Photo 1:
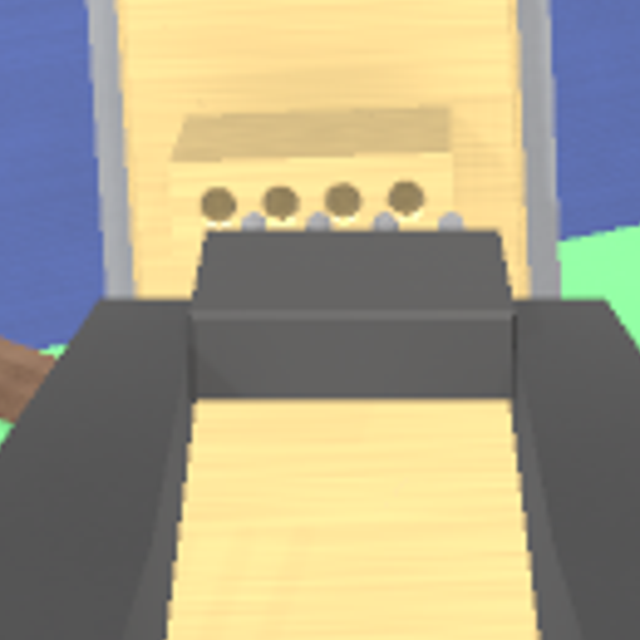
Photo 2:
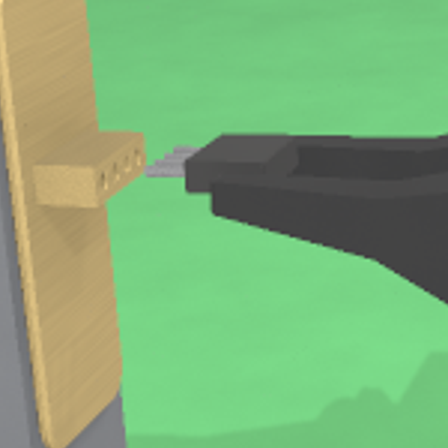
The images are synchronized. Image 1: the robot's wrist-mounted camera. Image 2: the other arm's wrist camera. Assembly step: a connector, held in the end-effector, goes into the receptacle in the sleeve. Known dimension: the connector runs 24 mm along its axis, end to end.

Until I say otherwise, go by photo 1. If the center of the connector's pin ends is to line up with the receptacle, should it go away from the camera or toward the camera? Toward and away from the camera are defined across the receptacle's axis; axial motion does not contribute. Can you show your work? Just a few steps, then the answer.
Photo 1: leading end at [352, 224], receptacle at [311, 203]
Photo 2: leading end at [160, 161], receptacle at [121, 168]
Let g be the gap along the axis, d the offset away from photo 1's camera, and s the offset to the right in photo 1
s ≈ 3.4 mm
In photo 1 it looks 1.0 mm out along the axis: 0.35 g + 0.94 d - 0.03 s = 1.0
In photo 2 it looks 7.4 mm out along the axis: 0.91 g + 0.06 d + 0.41 s = 7.4
Solving: g = 6.7 mm, d = -1.3 mm
=> Away
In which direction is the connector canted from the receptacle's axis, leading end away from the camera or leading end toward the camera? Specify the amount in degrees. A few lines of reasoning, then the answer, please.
If it were straight, the connector would be seen about 21° from end-on
It's seen about 21° from end-on
Its tail end leans 21 - 21 = 0°
=> 0 degrees
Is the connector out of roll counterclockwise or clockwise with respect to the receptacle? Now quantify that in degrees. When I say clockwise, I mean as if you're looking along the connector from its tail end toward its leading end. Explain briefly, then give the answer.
Across its leading end, its midline runs from [242, 224] to [462, 224]
Matched to the receptacle, that would run from [242, 230] to [462, 219]
So it's rolled about 3° clockwise
=> 3 degrees clockwise
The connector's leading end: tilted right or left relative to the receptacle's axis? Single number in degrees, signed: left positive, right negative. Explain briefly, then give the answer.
Leading end at [352, 224]
20 mm back along its center line: [352, 334]
If it were straight, that would be at [341, 334]
The difference has a component of 10.4 px right
At about 14.91 px/mm, that's 10.4 / 14.91 = 0.7 mm
Its tail end leans asin(0.7 / 20) = 2° that way, so its leading end points left
=> 2
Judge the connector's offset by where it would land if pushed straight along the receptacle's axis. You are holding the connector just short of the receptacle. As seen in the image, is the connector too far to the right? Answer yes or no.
Yes
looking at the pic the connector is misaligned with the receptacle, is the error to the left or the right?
to the right
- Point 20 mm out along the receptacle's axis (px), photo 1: [295, 305]
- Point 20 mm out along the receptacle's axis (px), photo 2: [220, 173]
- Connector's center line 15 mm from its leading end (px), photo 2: [236, 163]
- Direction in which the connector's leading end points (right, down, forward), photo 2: [-0.95, -0.05, 0.32]
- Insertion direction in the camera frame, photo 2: [-0.94, -0.06, 0.35]
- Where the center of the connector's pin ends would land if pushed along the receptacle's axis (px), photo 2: [128, 159]
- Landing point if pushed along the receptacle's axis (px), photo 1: [355, 194]
